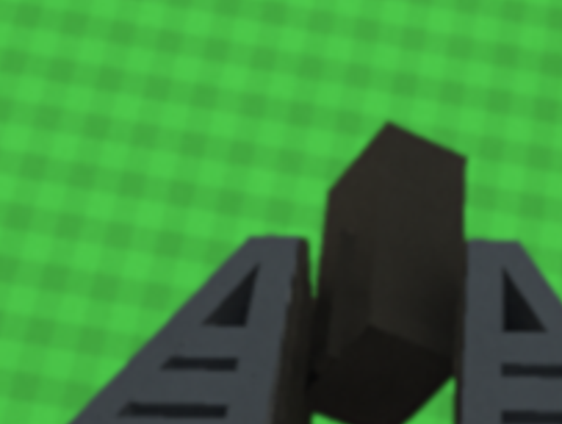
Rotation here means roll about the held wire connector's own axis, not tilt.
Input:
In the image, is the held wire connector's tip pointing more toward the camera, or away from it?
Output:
away
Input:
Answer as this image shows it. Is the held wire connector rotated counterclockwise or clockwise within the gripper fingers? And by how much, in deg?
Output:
31.8 deg clockwise
